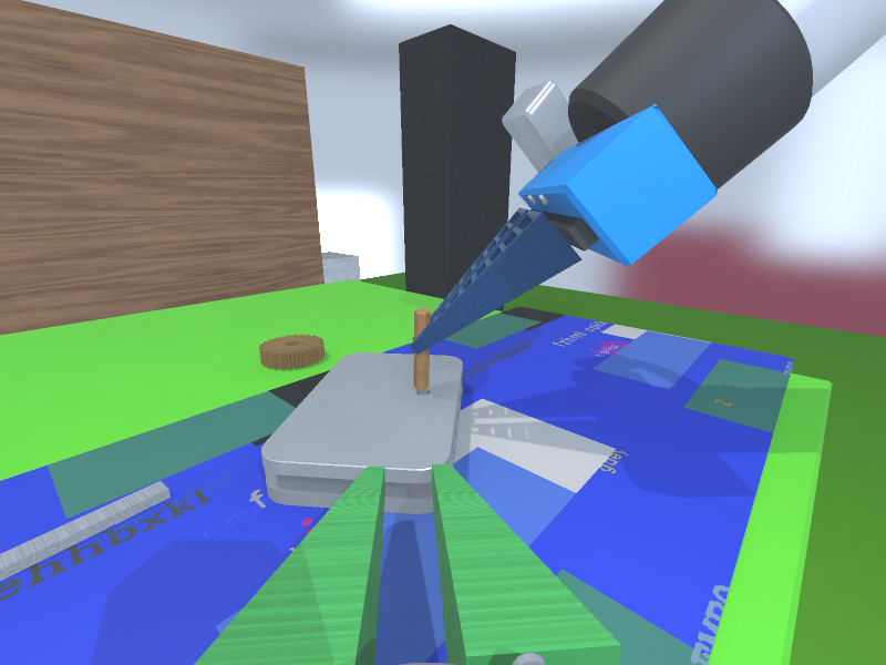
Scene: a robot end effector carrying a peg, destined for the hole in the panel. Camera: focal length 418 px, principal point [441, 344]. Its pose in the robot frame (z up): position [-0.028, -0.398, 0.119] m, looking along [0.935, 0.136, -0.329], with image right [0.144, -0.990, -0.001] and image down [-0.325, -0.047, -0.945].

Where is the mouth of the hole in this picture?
[422, 392]
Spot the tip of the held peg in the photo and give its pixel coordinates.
[421, 387]
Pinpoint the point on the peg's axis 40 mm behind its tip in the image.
[422, 317]
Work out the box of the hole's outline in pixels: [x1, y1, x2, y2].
[415, 389, 430, 395]
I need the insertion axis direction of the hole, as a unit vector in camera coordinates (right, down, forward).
[0.00, 0.94, 0.33]
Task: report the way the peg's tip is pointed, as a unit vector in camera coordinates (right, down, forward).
[-0.03, 0.90, 0.42]
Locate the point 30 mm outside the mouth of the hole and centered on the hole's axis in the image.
[421, 339]
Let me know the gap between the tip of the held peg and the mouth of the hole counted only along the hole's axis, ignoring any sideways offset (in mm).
2.8 mm
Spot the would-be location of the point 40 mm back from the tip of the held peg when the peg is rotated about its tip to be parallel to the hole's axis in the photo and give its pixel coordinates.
[420, 315]
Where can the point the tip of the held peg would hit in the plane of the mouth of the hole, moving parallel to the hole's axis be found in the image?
[421, 392]
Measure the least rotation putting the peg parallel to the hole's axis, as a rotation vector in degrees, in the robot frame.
[-3, 6, 0]
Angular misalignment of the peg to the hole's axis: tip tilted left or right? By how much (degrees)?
Left, 1.5°
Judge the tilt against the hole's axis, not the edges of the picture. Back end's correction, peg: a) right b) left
b
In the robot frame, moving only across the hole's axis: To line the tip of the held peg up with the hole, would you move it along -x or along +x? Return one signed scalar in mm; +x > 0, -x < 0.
0.0
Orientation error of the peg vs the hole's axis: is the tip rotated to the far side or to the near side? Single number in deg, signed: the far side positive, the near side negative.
6.0
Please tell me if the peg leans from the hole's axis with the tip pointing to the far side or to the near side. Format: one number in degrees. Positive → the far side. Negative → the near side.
6.0
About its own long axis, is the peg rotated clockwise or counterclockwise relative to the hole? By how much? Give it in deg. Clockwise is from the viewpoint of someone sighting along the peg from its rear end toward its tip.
Unclear from this view: somewhere between 23.0° clockwise and 12.0° counterclockwise. I'd look again from closer, or from another side.
